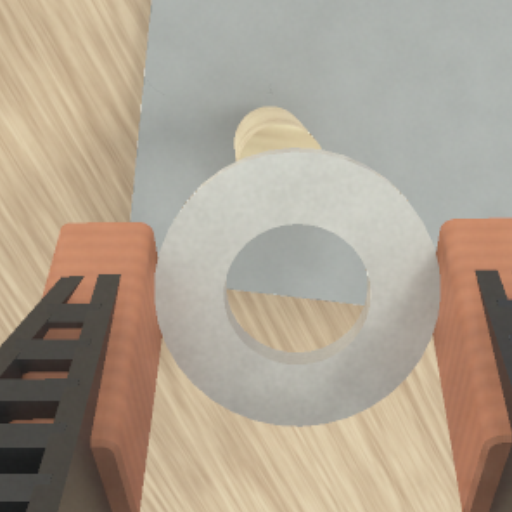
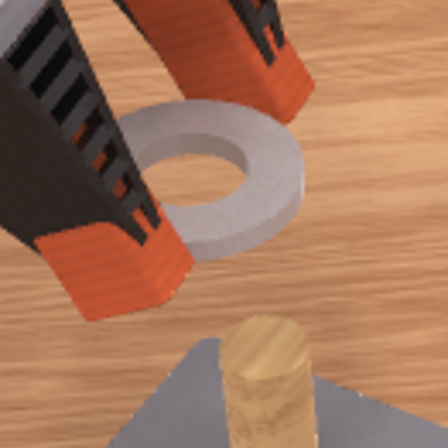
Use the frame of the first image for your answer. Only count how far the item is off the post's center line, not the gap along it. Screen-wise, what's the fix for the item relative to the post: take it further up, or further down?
Take it further up on the screen.

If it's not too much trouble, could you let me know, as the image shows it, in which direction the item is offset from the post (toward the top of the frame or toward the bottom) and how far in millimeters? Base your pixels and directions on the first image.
Toward the bottom of the frame, 10 mm

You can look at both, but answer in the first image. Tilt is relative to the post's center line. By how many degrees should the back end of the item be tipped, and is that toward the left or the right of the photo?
4.3°, toward the right.

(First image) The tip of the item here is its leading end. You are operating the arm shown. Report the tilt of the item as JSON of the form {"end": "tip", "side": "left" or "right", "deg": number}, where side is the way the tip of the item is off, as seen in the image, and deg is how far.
{"end": "tip", "side": "right", "deg": 4.3}
